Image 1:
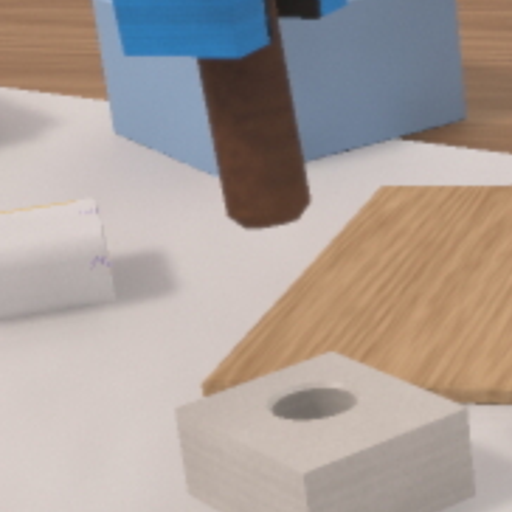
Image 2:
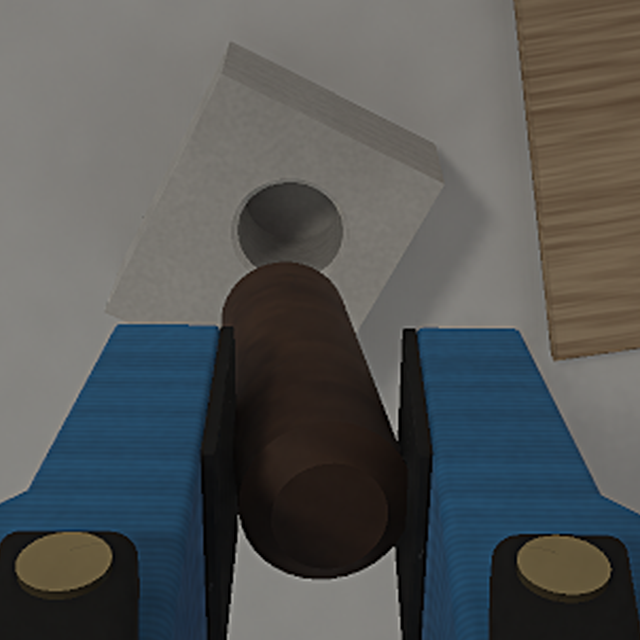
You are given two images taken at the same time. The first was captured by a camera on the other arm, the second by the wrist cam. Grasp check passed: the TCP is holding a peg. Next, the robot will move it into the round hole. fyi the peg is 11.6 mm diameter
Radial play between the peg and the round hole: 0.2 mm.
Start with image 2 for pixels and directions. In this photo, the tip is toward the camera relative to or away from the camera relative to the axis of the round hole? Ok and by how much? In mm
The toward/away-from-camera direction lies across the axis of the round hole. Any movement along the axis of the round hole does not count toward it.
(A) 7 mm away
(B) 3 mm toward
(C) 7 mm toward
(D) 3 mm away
B

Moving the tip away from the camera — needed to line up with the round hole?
Yes

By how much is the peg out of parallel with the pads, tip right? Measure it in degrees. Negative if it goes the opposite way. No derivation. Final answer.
-6

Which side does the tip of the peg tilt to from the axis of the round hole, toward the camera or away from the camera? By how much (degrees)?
Away, 8°
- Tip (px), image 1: x=272, y=223
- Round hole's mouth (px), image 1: x=313, y=400
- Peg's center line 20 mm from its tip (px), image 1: x=244, y=75
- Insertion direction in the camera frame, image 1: [0.09, 0.91, 0.41]
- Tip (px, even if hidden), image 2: x=282, y=314
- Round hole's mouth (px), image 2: x=290, y=234
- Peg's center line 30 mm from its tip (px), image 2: x=314, y=452
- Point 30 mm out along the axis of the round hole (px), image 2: x=281, y=363
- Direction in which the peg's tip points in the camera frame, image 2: [-0.13, -0.31, 0.94]
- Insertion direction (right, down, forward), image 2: [-0.02, -0.44, 0.90]
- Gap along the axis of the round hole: 26 mm
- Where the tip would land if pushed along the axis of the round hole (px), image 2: x=289, y=209
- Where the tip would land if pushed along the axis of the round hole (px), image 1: x=295, y=398

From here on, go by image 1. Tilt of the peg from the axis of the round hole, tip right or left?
Right

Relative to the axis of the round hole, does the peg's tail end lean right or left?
Left
